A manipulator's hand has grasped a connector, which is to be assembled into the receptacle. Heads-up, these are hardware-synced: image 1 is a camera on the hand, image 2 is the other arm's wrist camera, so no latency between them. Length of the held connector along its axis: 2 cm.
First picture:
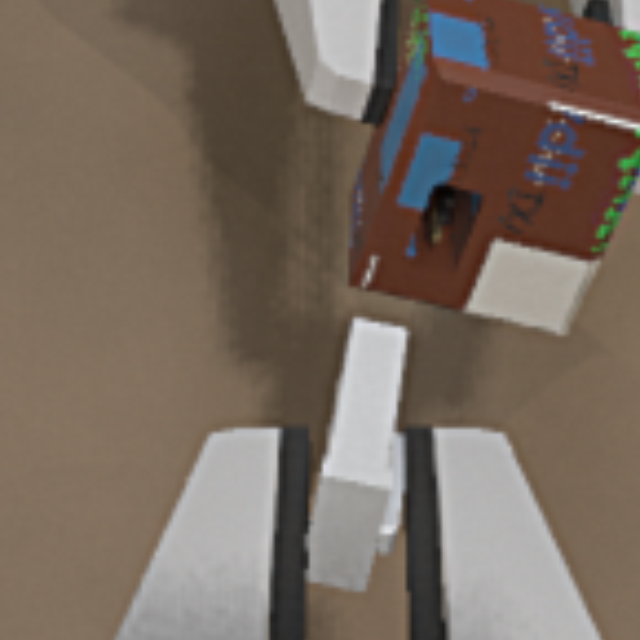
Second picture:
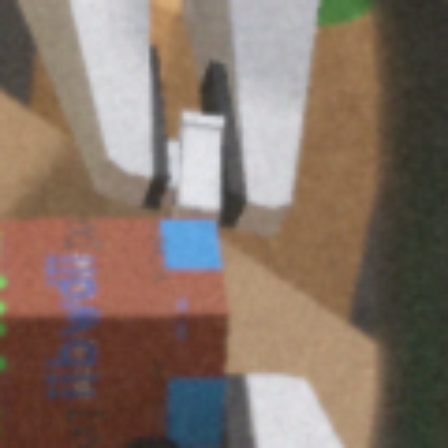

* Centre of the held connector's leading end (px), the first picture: [371, 364]
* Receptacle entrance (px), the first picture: [444, 229]
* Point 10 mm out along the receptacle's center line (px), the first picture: [448, 297]
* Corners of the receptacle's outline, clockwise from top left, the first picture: [434, 182], [486, 194], [453, 275], [403, 263]
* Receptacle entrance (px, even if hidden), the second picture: [141, 350]
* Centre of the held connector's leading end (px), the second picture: [193, 241]
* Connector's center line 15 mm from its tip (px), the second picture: [196, 172]
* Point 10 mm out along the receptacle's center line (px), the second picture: [136, 290]
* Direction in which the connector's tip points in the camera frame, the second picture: [-0.10, 0.49, -0.86]
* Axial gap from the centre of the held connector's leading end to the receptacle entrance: 20.3 mm
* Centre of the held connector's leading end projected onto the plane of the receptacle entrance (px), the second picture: [210, 356]
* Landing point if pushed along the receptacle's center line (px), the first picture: [369, 220]
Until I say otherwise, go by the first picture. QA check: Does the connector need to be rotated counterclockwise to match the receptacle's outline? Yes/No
No
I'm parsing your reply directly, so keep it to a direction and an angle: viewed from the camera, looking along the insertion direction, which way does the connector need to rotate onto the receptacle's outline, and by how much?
clockwise 6°
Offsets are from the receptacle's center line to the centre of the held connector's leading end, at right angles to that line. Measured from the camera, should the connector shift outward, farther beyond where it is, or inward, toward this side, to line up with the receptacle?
Outward
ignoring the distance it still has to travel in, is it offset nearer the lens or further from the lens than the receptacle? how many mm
nearer the lens, 1.4 mm
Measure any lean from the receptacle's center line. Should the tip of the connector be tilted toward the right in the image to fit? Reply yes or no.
no
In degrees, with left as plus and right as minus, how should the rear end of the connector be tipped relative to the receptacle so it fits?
-6°
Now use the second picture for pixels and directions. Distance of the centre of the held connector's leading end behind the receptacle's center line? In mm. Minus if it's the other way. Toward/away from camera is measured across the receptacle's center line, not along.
1.7
